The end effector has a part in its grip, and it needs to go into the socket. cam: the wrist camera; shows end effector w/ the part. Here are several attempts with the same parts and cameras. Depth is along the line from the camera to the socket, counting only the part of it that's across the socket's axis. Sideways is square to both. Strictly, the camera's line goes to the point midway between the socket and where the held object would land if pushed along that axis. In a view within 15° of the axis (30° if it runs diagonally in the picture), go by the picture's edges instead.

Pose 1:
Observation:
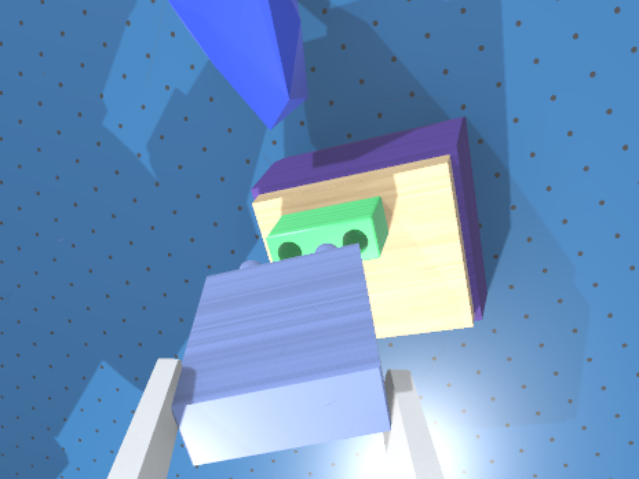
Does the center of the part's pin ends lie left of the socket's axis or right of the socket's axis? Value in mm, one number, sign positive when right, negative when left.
-6.3

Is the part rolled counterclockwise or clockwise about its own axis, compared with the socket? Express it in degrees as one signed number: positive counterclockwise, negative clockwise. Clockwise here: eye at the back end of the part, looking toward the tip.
-2.5

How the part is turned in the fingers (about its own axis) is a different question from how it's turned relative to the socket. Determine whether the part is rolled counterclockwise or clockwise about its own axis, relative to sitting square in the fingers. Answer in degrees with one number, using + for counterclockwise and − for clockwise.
15.9

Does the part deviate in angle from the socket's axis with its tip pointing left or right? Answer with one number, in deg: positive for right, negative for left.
-10.5

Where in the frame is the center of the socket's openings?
(321, 247)

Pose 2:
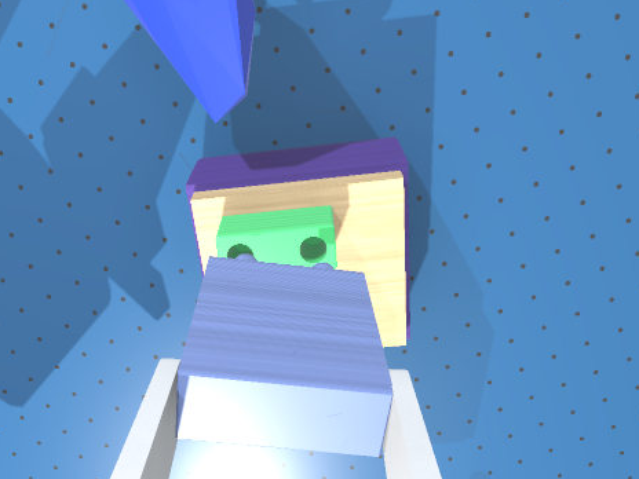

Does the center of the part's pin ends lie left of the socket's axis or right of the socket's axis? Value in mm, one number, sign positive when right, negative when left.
2.6

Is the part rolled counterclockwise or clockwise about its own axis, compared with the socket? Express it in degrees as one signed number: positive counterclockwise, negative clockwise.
-12.5

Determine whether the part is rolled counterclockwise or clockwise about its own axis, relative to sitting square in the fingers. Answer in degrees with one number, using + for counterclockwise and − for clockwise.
-3.8

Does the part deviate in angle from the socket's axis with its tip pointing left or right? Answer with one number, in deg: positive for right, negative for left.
-1.0

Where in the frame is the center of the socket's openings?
(276, 253)

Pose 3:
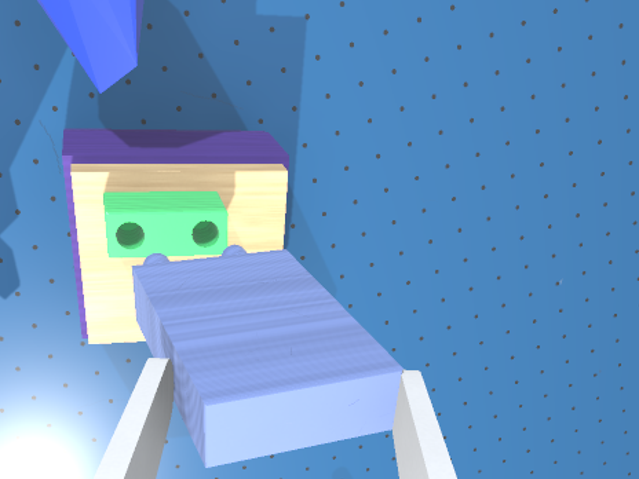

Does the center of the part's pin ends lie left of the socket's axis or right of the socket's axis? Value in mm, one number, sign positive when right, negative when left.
5.1

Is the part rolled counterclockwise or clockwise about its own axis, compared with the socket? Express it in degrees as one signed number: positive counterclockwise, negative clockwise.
1.2

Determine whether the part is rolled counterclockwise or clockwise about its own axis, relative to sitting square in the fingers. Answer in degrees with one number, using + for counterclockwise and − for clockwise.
-0.3

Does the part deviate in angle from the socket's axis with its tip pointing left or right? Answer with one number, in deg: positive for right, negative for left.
-7.8

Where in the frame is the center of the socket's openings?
(168, 235)

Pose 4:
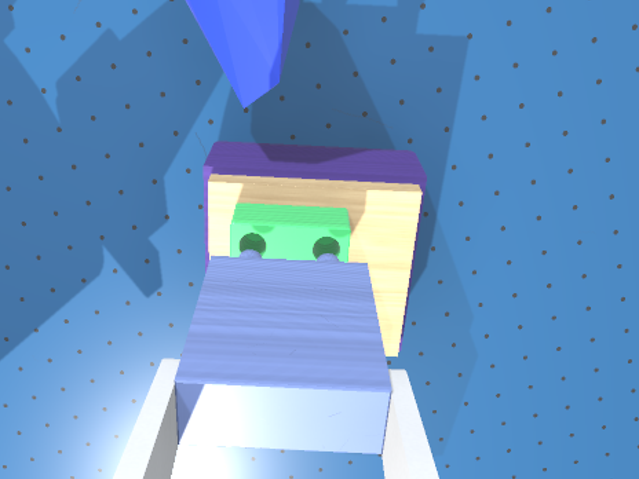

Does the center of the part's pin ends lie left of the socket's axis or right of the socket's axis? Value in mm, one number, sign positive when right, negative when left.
0.1

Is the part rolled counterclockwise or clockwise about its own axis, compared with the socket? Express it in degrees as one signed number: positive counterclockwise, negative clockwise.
0.0

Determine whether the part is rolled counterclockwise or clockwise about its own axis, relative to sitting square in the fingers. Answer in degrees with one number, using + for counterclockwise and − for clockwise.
0.0

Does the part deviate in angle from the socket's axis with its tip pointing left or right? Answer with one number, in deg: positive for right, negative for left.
-0.3

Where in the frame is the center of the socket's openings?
(289, 248)

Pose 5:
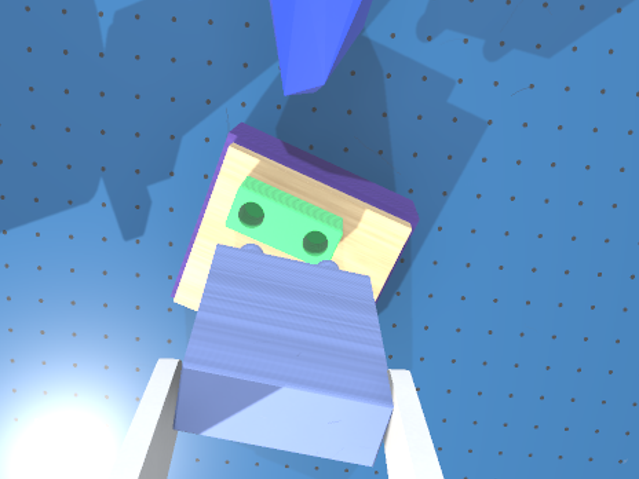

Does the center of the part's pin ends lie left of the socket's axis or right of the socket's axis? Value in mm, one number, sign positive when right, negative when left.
3.9

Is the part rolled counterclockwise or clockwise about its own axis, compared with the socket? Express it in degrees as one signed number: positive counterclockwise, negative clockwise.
10.4

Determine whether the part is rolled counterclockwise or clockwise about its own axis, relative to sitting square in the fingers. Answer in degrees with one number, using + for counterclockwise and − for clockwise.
-9.7

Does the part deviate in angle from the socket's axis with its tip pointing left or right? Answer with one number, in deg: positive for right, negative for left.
-3.4

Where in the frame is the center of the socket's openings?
(283, 229)

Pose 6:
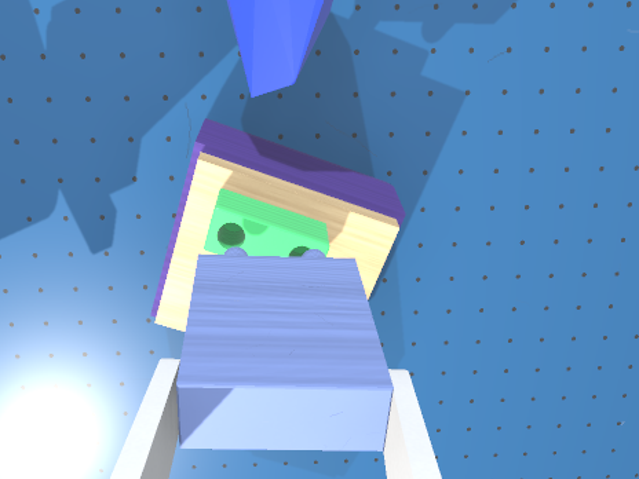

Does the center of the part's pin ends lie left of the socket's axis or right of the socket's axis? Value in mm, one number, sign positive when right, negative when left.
2.5

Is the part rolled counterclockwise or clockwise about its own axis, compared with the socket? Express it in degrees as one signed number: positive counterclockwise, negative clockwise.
16.4

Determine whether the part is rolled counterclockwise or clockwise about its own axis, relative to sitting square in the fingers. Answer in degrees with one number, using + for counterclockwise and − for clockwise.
0.0

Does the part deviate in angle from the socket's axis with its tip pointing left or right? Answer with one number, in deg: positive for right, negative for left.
-1.9

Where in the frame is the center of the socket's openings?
(266, 247)

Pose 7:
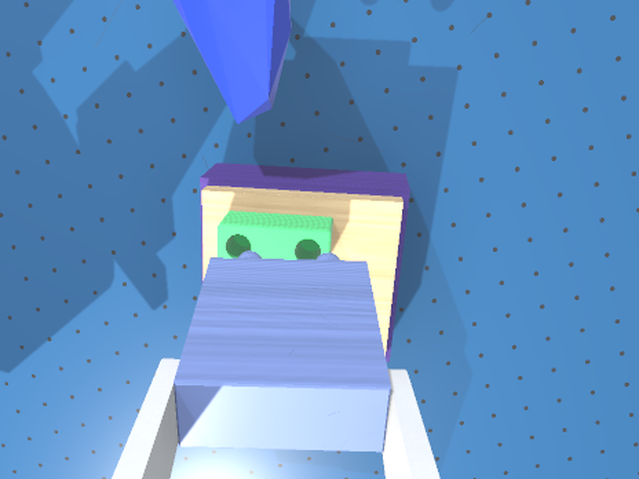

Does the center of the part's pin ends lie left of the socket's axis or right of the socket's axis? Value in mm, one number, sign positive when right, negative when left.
6.0

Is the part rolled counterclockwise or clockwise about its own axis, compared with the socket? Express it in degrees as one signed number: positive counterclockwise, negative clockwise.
1.0

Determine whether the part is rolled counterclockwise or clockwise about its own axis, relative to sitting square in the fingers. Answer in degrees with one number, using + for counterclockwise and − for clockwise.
1.5

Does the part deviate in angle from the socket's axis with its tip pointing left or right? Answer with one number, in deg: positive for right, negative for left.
-6.0

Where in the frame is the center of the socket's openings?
(272, 249)

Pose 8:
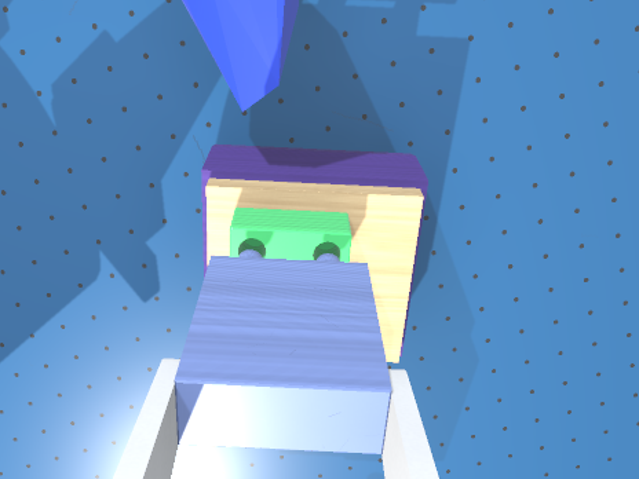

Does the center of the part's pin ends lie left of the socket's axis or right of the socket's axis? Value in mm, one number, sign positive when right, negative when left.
0.0

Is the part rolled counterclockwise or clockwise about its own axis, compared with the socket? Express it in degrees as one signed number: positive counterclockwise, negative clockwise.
0.0

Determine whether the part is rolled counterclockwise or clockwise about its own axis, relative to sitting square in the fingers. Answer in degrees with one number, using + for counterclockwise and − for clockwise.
0.0

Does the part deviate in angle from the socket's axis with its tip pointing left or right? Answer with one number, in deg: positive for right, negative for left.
0.0

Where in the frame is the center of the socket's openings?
(289, 253)
